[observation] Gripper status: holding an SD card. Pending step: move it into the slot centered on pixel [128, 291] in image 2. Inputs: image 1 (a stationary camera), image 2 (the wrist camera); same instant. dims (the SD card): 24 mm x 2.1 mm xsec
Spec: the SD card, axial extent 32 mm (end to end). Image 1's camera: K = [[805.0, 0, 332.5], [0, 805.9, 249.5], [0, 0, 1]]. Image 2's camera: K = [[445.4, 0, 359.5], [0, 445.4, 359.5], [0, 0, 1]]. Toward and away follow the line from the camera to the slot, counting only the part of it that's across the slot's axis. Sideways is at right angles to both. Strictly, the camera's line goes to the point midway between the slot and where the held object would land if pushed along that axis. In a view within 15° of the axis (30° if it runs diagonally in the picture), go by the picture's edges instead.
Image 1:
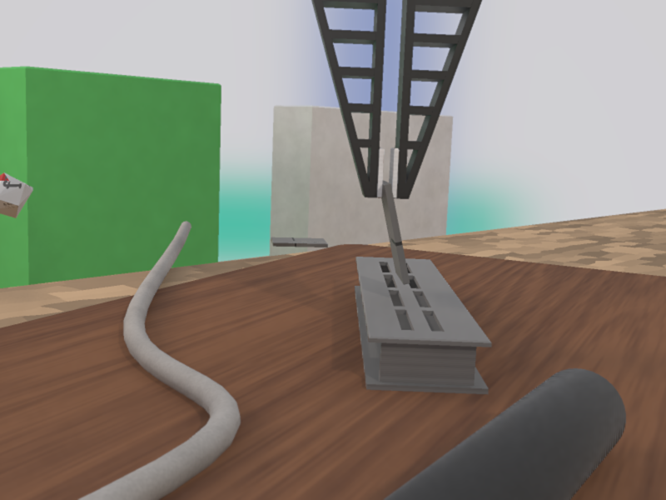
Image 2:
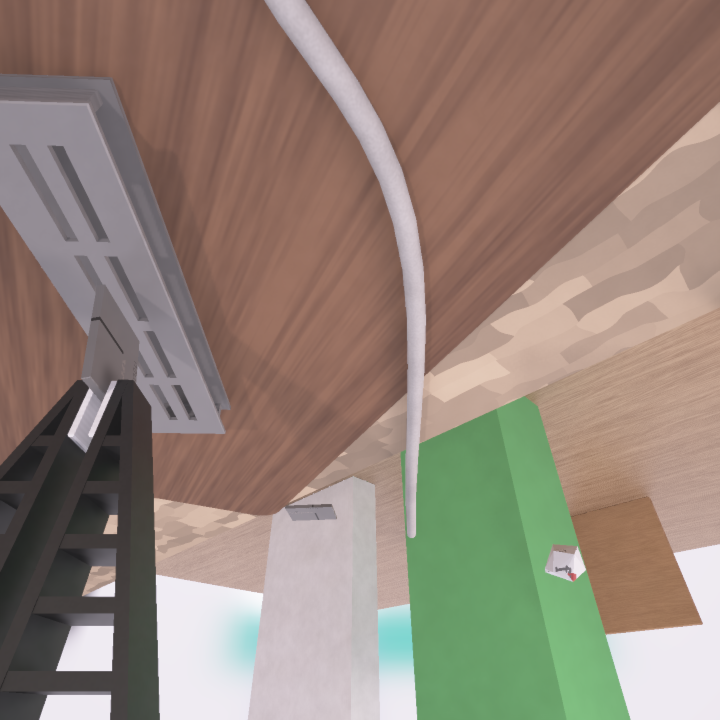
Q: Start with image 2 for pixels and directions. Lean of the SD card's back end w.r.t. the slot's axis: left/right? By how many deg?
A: 12 degrees right
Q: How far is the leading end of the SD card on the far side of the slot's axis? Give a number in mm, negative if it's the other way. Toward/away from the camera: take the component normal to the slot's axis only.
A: 4.5
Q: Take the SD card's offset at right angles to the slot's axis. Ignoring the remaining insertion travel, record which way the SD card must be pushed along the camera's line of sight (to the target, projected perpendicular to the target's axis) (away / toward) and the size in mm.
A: Toward, 4.5 mm
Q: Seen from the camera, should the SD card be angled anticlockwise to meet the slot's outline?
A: No
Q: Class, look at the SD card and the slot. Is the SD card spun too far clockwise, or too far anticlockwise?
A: anticlockwise
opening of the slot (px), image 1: (396, 297)
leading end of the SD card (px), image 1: (402, 278)
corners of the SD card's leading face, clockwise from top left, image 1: (395, 273), (401, 271), (410, 283), (403, 284)
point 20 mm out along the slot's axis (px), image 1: (399, 236)
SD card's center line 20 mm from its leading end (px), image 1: (391, 218)
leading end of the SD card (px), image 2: (119, 315)
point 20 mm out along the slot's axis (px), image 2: (103, 342)
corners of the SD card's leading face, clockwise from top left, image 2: (97, 285), (105, 283), (139, 340), (132, 342)
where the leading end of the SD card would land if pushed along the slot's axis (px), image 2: (126, 301)
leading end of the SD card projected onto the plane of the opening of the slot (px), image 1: (401, 295)
